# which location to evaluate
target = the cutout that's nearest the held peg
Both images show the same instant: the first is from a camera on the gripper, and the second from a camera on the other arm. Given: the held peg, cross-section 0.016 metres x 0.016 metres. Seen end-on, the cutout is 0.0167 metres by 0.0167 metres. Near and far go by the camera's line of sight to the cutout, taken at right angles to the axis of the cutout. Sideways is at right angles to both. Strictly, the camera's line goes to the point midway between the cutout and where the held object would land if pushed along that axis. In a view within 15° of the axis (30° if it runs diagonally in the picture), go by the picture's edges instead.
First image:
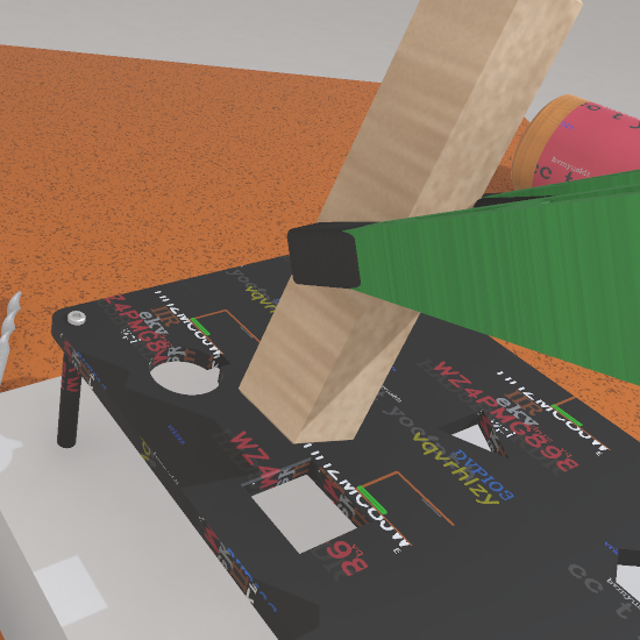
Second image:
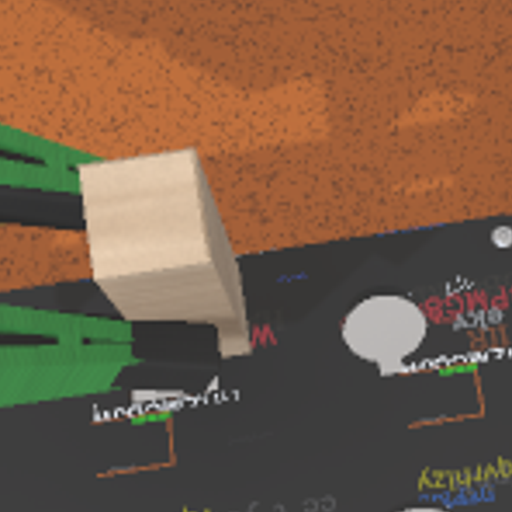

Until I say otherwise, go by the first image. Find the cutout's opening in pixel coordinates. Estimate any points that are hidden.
(305, 502)

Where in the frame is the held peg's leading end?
(294, 416)

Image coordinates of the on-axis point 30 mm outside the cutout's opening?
(341, 377)

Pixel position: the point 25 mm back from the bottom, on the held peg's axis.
(352, 300)

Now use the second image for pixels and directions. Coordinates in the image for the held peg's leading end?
(201, 317)

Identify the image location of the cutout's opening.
(170, 356)

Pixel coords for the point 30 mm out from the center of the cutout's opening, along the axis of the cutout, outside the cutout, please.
(141, 280)

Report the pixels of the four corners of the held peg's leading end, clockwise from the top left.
(155, 283), (236, 271), (248, 350), (167, 363)

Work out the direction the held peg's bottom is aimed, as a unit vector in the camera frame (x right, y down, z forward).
[-0.05, 0.15, 0.99]

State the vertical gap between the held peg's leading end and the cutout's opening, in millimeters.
14.2

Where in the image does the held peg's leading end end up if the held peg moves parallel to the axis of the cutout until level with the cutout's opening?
(213, 351)

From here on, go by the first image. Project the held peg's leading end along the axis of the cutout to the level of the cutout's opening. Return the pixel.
(280, 471)

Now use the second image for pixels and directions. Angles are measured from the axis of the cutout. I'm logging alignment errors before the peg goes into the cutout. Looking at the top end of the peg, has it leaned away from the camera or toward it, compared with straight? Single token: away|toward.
toward

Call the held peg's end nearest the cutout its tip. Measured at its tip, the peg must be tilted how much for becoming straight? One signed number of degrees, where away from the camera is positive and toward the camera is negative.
-18°

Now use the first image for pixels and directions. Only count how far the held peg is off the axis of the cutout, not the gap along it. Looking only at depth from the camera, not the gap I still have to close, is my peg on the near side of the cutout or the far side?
It's on the far side.

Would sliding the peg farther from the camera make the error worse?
Yes

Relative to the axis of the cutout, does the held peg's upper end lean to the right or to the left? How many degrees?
10° right

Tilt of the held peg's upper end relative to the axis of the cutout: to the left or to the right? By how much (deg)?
10° right
